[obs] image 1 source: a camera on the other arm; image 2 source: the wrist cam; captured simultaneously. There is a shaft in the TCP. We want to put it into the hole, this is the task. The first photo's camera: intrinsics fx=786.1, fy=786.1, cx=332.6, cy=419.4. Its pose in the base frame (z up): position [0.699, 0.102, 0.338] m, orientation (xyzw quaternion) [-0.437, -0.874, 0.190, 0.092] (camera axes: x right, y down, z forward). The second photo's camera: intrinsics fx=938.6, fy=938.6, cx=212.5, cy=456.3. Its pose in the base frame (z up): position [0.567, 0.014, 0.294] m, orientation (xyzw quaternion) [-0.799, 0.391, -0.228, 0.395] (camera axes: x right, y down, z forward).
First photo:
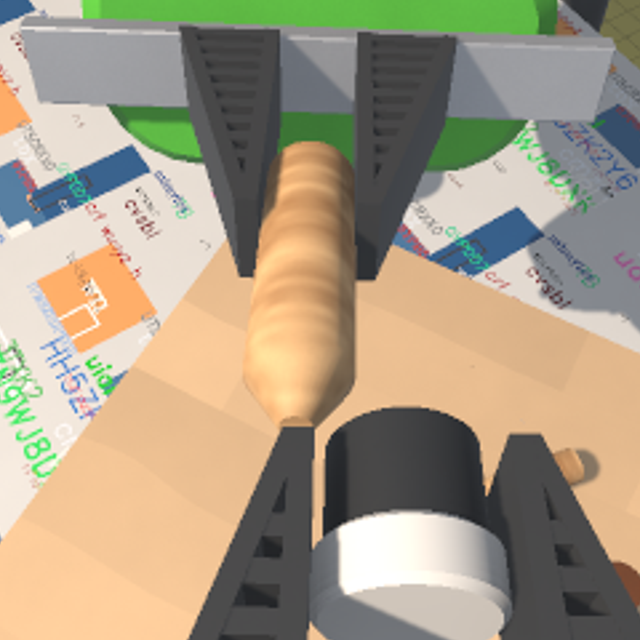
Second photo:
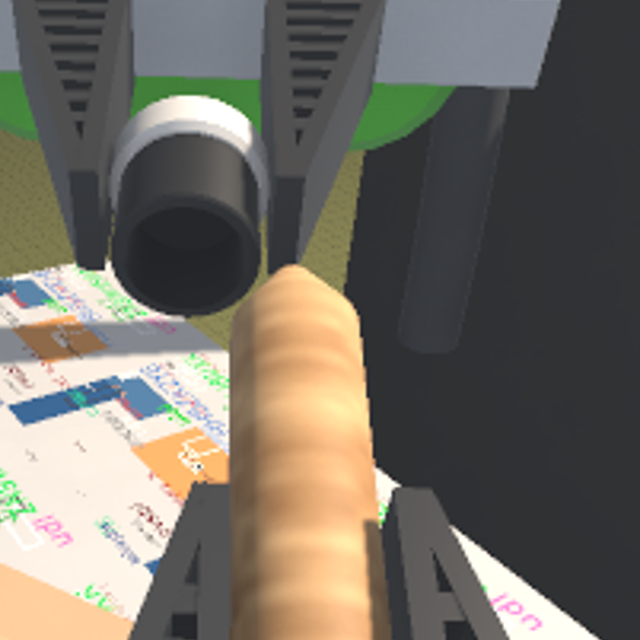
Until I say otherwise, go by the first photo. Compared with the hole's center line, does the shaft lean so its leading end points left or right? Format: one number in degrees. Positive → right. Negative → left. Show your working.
Leading end at (295, 427)
50 mm back along its center line: (309, 213)
If it were straight, that would be at (308, 194)
The difference has a component of 0.1 px right
At about 5.7 px/mm, that's 0.1 / 5.7 = 0.0 mm
Its rear end leans asin(0.0 / 50) = 0° that way
=> 0
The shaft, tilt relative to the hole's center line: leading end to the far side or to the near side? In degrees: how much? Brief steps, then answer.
Leading end at (295, 427)
50 mm back along its center line: (309, 213)
If it were straight, that would be at (308, 194)
The difference has a component of 17.9 px to the far side
At about 4.67 px/mm, that's 17.9 / 4.67 = 3.8 mm
Its rear end leans asin(3.8 / 50) = 4° that way, so its leading end points to the near side
=> near side, 4 deg
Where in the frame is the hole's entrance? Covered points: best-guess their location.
(402, 451)
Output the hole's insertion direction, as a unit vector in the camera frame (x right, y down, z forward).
[-0.02, 0.80, -0.60]
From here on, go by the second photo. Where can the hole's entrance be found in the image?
(185, 260)
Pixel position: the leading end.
(292, 278)
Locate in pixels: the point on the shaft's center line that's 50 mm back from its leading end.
(307, 615)
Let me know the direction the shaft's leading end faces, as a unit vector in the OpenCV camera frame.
[0.02, -0.79, 0.61]
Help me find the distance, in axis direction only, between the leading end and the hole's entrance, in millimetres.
3.3 mm
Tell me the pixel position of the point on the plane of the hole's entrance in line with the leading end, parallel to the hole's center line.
(291, 263)
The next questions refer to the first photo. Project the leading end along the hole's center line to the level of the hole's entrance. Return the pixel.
(294, 448)
